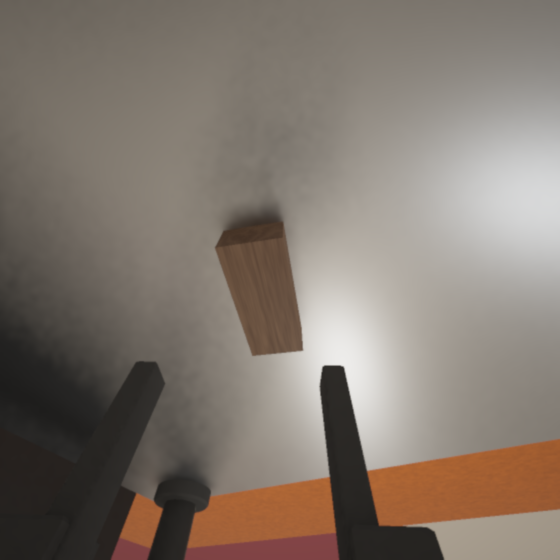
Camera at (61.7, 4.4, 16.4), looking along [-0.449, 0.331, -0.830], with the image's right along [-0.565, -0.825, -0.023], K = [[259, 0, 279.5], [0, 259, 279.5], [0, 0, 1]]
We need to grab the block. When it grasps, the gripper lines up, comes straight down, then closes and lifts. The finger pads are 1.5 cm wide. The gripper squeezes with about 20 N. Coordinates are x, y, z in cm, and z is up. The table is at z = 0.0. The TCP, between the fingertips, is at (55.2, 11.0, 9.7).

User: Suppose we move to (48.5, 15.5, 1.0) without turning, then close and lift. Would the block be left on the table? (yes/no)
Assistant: yes

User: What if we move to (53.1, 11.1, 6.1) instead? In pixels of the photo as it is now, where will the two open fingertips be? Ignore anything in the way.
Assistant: (214, 338) and (330, 340)

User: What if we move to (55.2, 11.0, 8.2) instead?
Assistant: (175, 344) and (316, 347)
